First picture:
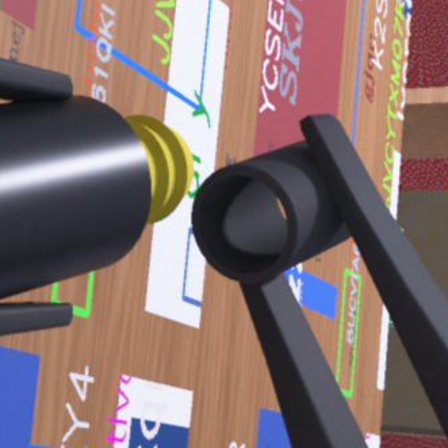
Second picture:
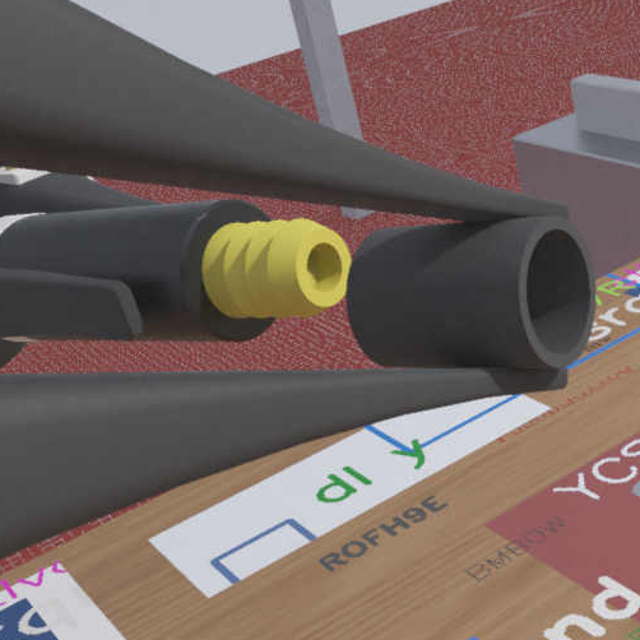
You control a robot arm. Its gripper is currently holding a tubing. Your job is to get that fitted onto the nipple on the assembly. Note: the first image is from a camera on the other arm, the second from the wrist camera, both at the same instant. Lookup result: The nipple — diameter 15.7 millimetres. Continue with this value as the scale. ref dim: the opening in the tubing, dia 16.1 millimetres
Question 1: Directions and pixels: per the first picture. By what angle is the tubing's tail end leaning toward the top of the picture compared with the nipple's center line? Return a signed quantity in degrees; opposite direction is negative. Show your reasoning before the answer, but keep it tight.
Leading end at (242, 224)
20 mm back along its center line: (298, 201)
If it were straight, that would be at (299, 207)
The difference has a component of 6.1 px toward the top of the picture
At about 5.85 px/mm, that's 6.1 / 5.85 = 1.0 mm
Its tail end leans asin(1.0 / 20) = 3° that way, so its leading end points toward the bottom of the picture
So: 3

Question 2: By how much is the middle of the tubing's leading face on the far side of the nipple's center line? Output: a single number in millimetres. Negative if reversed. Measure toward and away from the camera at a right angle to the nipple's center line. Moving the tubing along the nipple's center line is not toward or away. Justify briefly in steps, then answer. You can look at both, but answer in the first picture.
The first picture: leading end at (242, 224), nipple at (158, 166)
The second picture: leading end at (390, 297), nipple at (324, 267)
Let g be the gap along the axis, d the offset away from the first picture's camera, and s the offset downward in the first picture
s ≈ 11.8 mm
In the first picture it looks 11.2 mm out along the axis: 0.56 g - 0.83 d + 0.05 s = 11.2
In the second picture it looks 8.7 mm out along the axis: 0.72 g + 0.12 d - 0.68 s = 8.7
Solving: g = 22.8 mm, d = 2.6 mm
So: 2.6
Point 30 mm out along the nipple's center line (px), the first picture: (258, 144)
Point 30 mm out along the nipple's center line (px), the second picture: (479, 262)
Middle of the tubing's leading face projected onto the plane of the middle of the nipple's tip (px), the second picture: (273, 299)
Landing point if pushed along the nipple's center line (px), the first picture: (164, 248)

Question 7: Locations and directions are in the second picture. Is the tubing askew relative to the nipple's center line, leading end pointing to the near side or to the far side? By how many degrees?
Near side, 3°

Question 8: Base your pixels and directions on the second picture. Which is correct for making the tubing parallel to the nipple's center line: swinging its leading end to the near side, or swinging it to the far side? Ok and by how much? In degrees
Far side, 3°

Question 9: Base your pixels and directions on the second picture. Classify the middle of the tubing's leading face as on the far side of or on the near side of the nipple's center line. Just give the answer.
Near side
